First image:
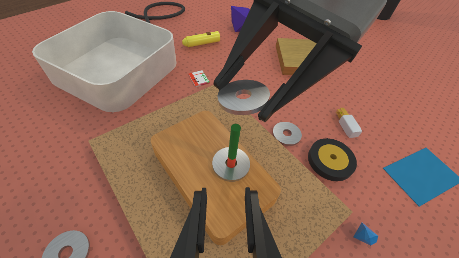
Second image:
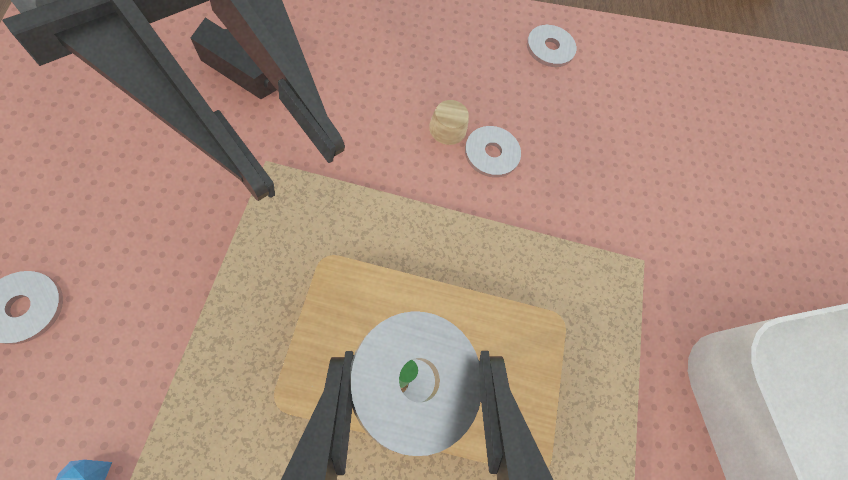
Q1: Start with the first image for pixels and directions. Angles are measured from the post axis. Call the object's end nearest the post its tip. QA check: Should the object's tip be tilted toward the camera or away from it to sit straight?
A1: The tip should be tilted 6° away from the camera.
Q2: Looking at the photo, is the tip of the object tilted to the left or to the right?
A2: To the right.
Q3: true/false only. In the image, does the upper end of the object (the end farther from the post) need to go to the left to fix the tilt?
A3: false
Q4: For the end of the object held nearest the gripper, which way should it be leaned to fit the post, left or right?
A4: right
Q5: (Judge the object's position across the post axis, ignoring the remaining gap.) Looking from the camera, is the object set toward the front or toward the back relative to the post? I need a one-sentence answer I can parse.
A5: It is set toward the back.
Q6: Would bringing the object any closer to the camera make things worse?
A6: No
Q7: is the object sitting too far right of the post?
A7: yes
